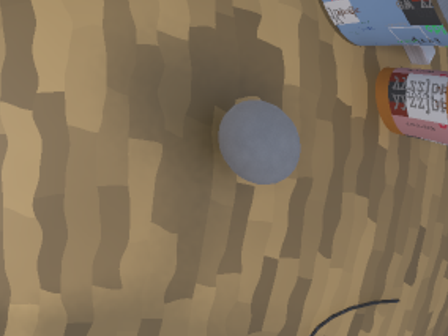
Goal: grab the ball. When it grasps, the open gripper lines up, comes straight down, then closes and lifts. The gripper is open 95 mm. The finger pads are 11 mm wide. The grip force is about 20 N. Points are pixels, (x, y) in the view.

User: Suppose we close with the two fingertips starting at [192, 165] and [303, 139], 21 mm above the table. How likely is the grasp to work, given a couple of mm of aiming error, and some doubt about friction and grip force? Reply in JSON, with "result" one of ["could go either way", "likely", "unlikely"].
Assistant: {"result": "likely"}
